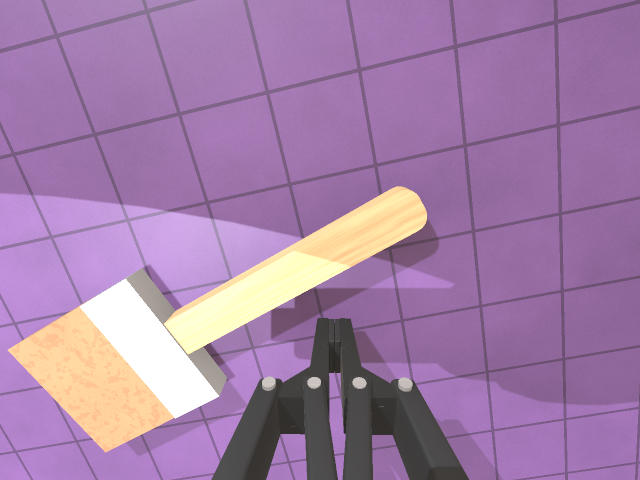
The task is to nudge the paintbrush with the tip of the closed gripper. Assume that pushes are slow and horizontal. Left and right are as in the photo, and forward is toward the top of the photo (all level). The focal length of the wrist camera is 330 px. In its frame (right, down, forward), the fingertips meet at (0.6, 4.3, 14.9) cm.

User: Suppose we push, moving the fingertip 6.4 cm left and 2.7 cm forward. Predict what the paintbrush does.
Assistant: It slides, and turns counterclockwise by about 30° (seen from above).
